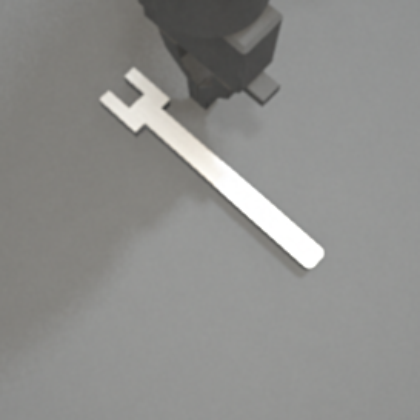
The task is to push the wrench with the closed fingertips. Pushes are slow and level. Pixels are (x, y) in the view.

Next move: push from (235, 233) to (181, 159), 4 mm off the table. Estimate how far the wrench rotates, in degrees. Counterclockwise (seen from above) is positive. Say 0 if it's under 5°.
0
